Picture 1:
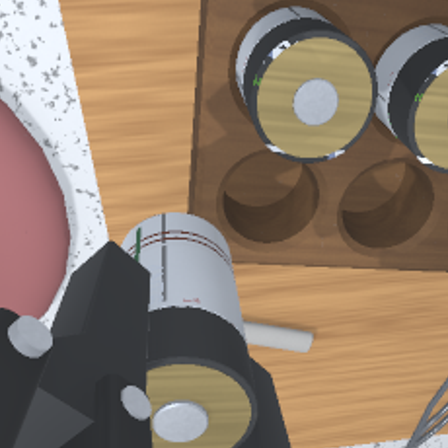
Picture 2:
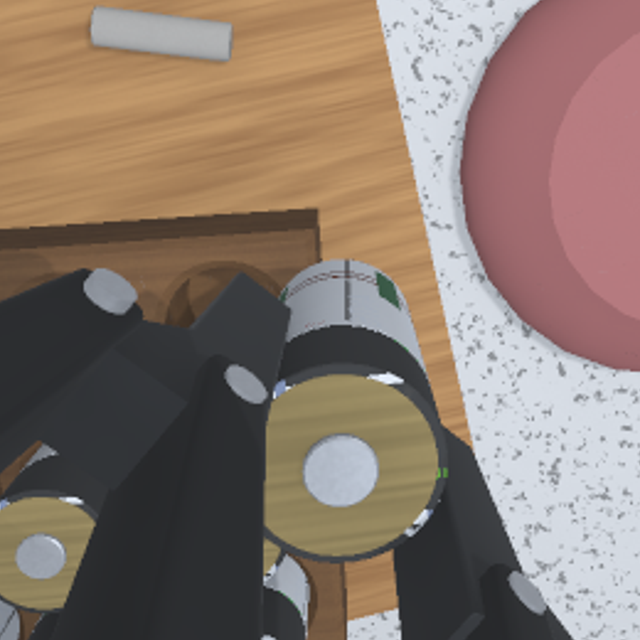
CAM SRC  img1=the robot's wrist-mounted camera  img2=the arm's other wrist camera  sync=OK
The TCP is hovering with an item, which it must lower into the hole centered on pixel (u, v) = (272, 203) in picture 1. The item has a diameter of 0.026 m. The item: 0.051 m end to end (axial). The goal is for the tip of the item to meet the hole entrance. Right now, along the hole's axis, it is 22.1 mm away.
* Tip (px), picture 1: (175, 262)
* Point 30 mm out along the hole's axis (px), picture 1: (293, 260)
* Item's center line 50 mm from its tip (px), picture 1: (180, 418)
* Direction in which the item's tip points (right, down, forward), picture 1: [-0.13, -0.59, 0.80]
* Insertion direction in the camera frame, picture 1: [-0.13, -0.59, 0.80]
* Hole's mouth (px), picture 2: (224, 328)
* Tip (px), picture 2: (341, 325)
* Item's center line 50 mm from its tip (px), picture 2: (340, 467)
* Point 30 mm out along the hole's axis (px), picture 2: (197, 386)
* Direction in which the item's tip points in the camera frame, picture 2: [-0.07, -0.16, 0.98]
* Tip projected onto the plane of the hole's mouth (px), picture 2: (341, 291)
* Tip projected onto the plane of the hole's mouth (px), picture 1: (174, 219)
